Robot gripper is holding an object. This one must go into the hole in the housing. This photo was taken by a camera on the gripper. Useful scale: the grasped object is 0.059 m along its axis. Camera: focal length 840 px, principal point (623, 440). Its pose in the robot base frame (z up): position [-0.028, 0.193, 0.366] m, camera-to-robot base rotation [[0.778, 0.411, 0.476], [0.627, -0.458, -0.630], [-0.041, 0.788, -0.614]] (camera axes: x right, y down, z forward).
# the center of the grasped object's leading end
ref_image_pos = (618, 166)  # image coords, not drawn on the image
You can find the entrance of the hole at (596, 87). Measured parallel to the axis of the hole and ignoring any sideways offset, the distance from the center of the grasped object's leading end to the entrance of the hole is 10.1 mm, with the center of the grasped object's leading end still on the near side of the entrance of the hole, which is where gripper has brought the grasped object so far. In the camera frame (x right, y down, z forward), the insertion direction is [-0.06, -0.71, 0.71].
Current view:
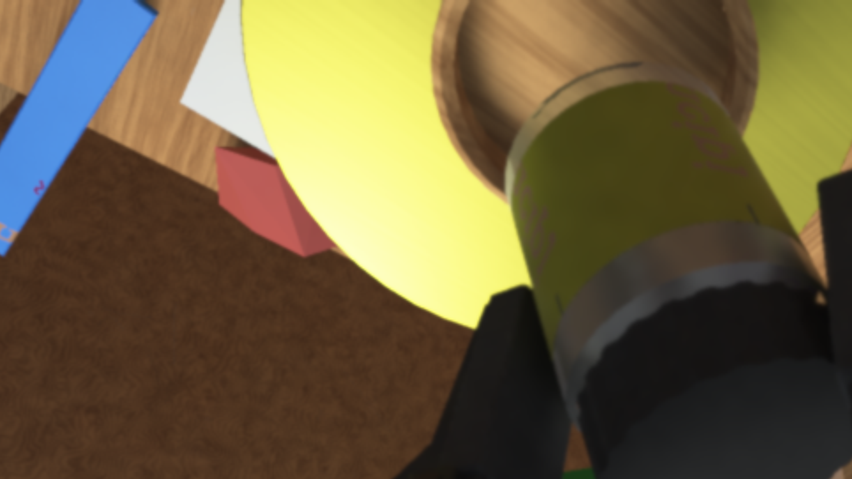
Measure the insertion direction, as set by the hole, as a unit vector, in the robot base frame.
[0.00, -0.16, -0.99]
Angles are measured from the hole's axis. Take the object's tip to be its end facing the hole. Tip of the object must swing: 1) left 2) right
2
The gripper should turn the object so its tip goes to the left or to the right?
So the tip goes to the right.
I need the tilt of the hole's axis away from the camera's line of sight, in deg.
22.3
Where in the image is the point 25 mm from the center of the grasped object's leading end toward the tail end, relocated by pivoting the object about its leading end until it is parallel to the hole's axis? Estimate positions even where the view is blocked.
(628, 250)
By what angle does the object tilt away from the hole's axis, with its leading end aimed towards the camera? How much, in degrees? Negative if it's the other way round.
10.4
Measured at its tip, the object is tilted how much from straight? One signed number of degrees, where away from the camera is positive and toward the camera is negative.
-10.4°
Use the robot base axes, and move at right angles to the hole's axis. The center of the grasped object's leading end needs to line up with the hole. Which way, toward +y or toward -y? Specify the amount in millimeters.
4.8 mm +y
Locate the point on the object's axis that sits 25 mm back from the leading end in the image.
(662, 270)
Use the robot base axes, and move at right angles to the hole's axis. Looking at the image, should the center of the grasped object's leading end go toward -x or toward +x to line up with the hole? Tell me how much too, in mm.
7.7 mm -x
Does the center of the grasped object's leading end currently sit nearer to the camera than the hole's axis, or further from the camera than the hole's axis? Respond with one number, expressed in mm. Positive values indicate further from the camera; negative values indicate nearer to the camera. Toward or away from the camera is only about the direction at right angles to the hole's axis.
8.8
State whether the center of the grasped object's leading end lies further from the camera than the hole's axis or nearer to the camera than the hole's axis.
further
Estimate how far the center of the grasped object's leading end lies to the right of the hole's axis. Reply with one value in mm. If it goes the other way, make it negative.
2.1
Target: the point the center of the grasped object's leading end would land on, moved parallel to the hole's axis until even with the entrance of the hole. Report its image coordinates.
(615, 137)
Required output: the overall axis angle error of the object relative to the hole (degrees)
14.9
